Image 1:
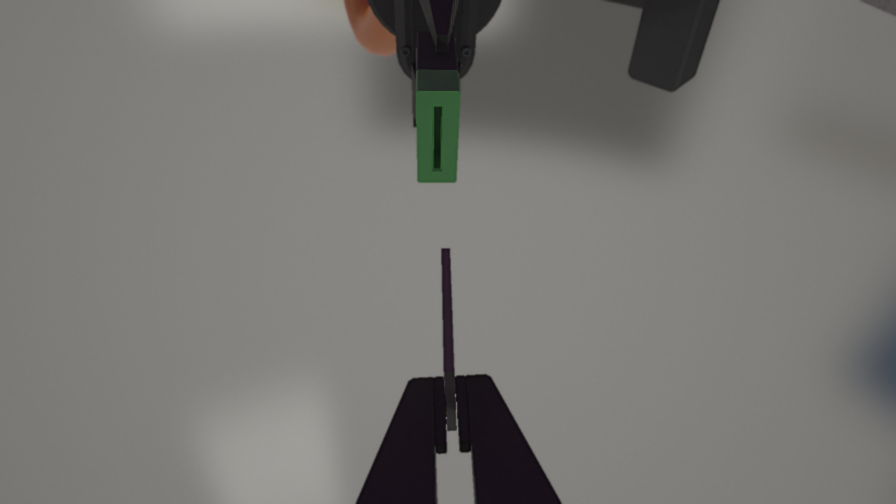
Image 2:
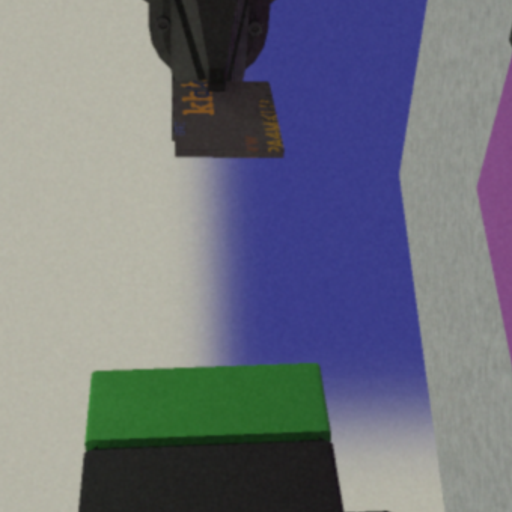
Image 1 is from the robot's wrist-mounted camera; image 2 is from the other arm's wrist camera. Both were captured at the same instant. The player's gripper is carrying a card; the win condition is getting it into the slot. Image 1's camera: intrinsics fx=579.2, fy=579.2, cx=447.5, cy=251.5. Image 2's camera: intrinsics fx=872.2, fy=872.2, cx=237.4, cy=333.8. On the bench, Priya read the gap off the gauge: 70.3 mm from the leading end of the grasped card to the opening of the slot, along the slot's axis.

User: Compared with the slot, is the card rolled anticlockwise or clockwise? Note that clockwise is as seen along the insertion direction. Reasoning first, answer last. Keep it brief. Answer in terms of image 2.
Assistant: Across its leading end, its midline runs from [175, 153] to [284, 154]
Matched to the slot, that would run from [175, 156] to [284, 151]
So it's rolled about 3° anticlockwise
Answer: Anticlockwise
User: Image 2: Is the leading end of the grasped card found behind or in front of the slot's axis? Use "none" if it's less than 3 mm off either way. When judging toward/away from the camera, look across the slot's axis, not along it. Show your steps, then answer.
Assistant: Image 2: leading end at [230, 154], slot at [207, 396]
Image 1: leading end at [447, 282], slot at [437, 140]
Let g be the gap along the axis, d the offset away from image 2's camera, and s the offset to the right in image 2
s ≈ 6.9 mm
In image 2 it looks 52.8 mm out along the axis: 0.74 g - 0.67 d + 0.02 s = 52.8
In image 1 it looks 1.0 mm across the axis (right is positive): -1.0 d + 0.08 s = 1.0
Solving: g = 70.8 mm, d = -0.4 mm
Answer: none
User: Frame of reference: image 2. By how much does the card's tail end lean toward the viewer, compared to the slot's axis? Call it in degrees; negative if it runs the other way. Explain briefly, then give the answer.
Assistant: Leading end at [230, 154]
20 mm back along its center line: [223, 108]
If it were straight, that would be at [226, 107]
The difference has a component of 0.9 px away from the viewer
At about 3.81 px/mm, that's 0.9 / 3.81 = 0.2 mm
Its tail end leans asin(0.2 / 20) = 1° that way, so its leading end points toward the viewer
Answer: -1
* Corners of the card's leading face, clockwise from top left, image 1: [440, 247], [450, 247], [452, 313], [444, 313]
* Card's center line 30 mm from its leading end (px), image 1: [450, 394]
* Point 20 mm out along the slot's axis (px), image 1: [439, 176]
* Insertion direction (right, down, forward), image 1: [-0.03, -0.70, 0.71]
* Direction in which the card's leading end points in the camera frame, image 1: [-0.02, -0.72, 0.69]
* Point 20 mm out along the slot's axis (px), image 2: [204, 312]
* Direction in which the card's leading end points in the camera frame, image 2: [0.08, 0.68, -0.72]
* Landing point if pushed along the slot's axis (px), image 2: [249, 392]
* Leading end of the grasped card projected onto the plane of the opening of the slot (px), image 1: [439, 122]
